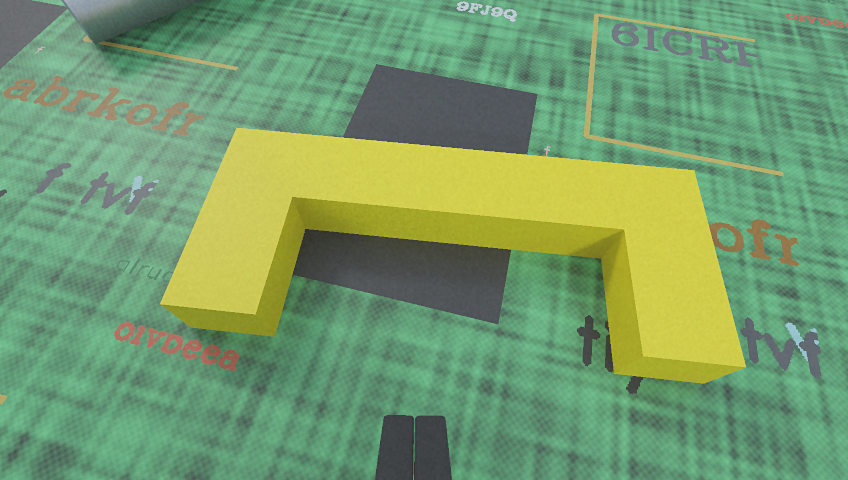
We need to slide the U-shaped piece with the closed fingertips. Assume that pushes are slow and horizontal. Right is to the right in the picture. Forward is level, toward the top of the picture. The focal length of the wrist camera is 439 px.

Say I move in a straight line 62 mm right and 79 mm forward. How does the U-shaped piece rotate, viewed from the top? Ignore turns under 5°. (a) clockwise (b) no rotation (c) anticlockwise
c
